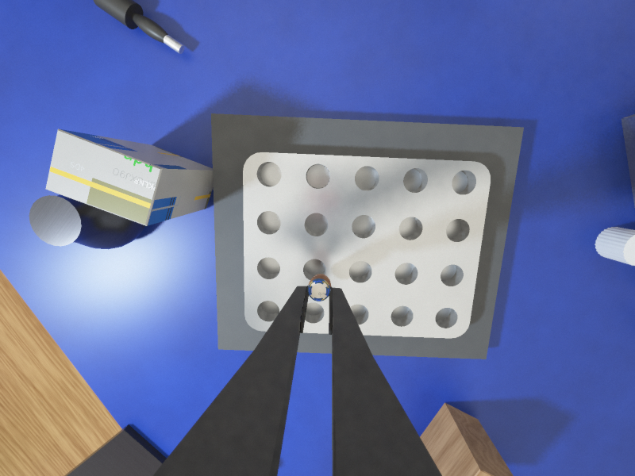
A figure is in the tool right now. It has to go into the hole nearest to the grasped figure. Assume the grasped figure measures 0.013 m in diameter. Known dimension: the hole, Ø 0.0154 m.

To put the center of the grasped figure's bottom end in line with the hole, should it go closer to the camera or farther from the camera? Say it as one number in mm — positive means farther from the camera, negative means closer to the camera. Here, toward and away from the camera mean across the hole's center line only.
-4.8
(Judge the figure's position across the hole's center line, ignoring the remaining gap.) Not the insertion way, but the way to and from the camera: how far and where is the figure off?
4.8 mm too far from the camera
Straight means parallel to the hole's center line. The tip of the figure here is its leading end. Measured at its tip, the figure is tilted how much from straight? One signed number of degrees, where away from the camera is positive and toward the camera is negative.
+15°
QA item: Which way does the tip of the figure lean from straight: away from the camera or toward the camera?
The tip leans 15° away from the camera.
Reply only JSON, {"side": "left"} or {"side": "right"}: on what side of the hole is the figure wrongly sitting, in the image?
{"side": "right"}
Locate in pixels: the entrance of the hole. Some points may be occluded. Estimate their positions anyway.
(314, 270)
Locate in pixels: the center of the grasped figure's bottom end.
(320, 284)
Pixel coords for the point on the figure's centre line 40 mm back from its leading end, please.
(318, 290)
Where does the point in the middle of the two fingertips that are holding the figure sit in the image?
(319, 290)
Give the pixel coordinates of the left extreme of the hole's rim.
(303, 269)
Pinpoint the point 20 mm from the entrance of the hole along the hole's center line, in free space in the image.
(313, 280)
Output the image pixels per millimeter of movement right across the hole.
1.5
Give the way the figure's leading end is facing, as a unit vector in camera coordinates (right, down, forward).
[0.01, 0.06, 1.00]
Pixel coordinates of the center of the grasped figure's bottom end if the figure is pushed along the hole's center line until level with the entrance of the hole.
(320, 277)
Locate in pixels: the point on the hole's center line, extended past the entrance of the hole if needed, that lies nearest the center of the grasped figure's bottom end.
(314, 276)
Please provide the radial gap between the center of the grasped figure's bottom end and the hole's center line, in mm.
6.5 mm
